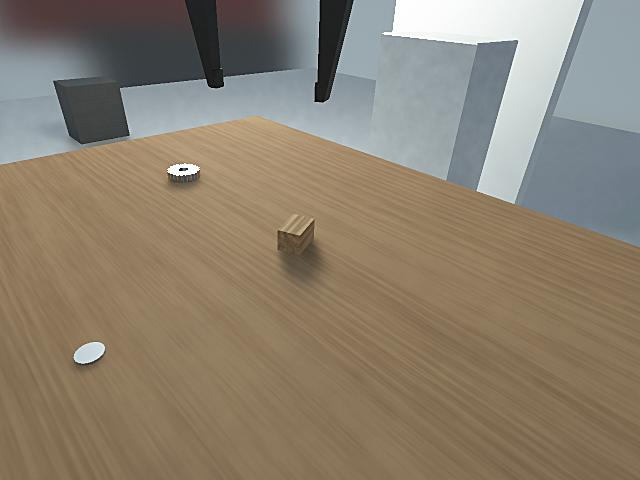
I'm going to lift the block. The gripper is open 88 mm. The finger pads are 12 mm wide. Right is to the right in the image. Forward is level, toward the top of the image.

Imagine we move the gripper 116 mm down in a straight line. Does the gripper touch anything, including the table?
No
